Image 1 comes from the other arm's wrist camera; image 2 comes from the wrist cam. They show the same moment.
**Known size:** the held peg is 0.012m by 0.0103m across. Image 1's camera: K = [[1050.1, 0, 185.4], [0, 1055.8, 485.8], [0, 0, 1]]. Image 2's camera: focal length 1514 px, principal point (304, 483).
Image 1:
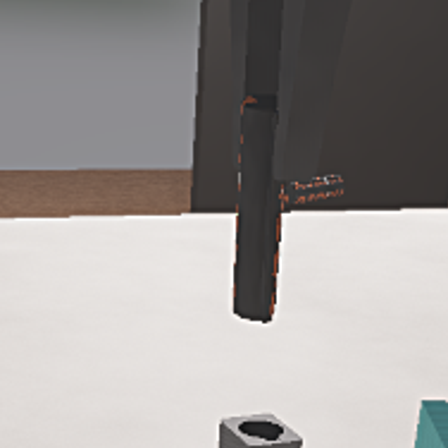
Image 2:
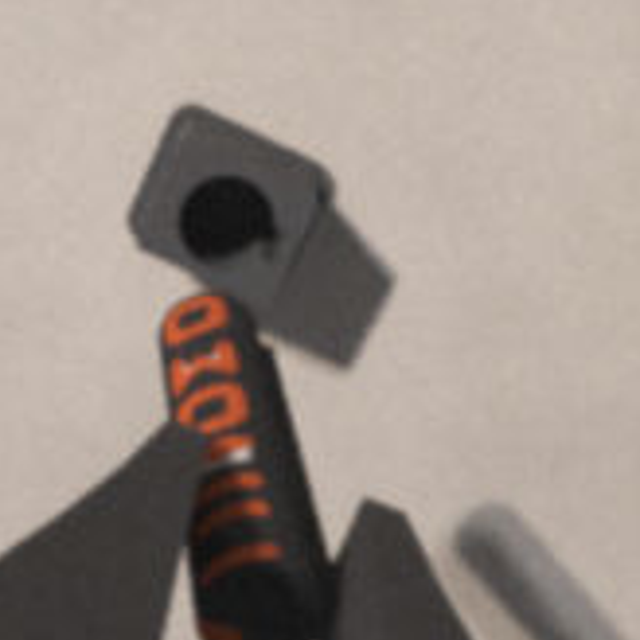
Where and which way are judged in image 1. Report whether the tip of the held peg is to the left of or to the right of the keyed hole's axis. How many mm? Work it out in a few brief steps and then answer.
Leading end at (253, 311), keyed hole at (260, 429)
Gap along the axis ≈ 31.2 mm
Pushed straight in, it lands at (243, 432)
Its miss has a component of 16.8 px to the left
Scale that way ≈ 3.97 px/mm
Offset = 16.8 / 3.97 = 4.2 mm
Answer: Left, 4.2 mm
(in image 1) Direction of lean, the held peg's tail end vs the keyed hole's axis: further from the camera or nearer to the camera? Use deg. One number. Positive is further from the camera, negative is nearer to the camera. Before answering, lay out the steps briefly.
If it were straight, the held peg would be seen about 74° from end-on
It's seen about 62° from end-on
Its tail end leans 74 - 62 = 12° nearer to the camera, so its leading end points further from the camera
Answer: -12
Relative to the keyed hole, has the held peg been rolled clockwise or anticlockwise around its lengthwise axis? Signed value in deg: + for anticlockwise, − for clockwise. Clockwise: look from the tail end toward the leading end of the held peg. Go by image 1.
3
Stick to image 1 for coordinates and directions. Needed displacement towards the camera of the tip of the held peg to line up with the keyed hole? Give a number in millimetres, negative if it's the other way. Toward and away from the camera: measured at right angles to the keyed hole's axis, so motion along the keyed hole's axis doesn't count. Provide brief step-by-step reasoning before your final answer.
Image 1: leading end at (253, 311), keyed hole at (260, 429)
Image 2: leading end at (207, 336), keyed hole at (226, 223)
Let g be the gap along the axis, d the offset away from image 1's camera, and s the offset to the right in image 1
s ≈ -4.2 mm
In image 1 it looks 27.7 mm out along the axis: 0.92 g + 0.38 d = 27.7
In image 2 it looks 11.6 mm out along the axis: 0.21 g - 0.73 d - 0.65 s = 11.6
Solving: g = 31.4 mm, d = -3.1 mm
Answer: -3.1
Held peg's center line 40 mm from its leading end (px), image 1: (264, 143)
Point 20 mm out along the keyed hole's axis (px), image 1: (267, 353)
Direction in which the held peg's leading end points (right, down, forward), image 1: [-0.02, 0.79, 0.61]
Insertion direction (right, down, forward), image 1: [-0.05, 0.90, 0.43]
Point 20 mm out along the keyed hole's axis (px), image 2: (223, 262)
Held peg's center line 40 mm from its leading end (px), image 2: (249, 553)
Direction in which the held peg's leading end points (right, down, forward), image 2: [-0.14, -0.52, 0.84]
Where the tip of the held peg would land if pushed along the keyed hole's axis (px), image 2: (214, 264)
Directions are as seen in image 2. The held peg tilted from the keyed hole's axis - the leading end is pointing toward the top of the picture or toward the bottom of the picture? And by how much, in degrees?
Up, 10°
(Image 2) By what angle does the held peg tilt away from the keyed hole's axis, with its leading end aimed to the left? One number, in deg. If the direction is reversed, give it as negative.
6
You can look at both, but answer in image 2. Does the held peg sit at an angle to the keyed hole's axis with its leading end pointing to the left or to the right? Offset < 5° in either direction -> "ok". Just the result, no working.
Left
